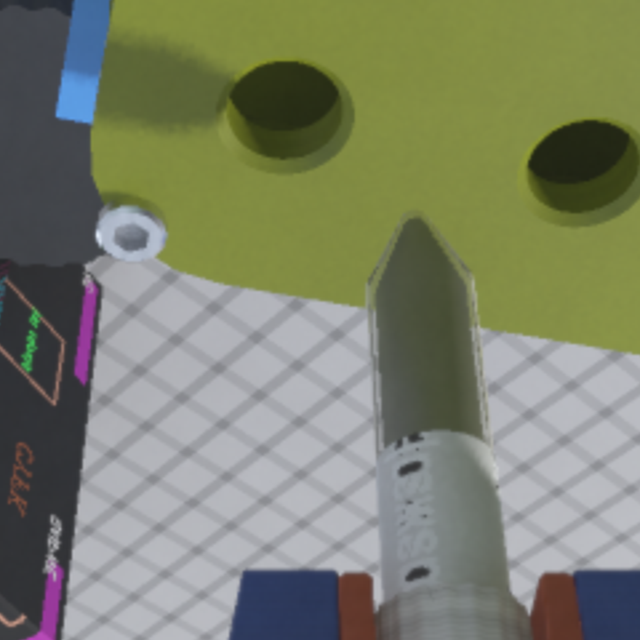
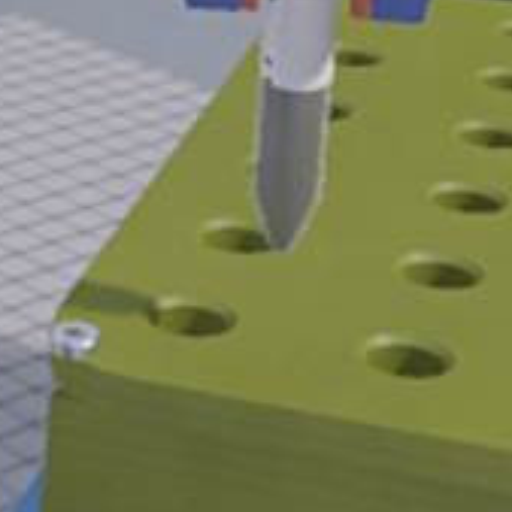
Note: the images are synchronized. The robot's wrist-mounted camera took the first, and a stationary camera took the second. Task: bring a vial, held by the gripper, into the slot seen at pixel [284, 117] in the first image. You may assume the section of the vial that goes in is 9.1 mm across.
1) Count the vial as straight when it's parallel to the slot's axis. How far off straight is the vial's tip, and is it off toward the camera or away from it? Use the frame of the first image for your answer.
8°, toward the camera
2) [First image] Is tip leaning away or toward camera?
toward
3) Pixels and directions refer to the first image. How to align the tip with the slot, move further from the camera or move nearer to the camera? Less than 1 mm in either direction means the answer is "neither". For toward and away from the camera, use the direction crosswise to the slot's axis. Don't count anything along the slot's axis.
nearer
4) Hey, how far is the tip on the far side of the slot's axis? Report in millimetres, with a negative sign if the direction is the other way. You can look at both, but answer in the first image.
4
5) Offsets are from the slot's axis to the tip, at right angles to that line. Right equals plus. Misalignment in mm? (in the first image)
11 mm
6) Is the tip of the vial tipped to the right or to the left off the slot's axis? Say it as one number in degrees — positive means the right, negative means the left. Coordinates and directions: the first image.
1
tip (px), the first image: (414, 218)
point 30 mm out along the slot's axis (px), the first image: (291, 332)
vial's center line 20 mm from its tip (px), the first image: (429, 399)
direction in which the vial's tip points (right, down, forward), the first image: [0.00, -0.76, 0.65]
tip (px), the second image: (280, 252)
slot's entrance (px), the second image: (190, 316)
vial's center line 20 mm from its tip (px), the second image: (292, 118)
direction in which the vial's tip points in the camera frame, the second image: [-0.04, 0.93, 0.38]
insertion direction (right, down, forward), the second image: [-0.06, 0.97, 0.24]
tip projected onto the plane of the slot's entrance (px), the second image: (273, 332)
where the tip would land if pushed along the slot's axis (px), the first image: (404, 144)
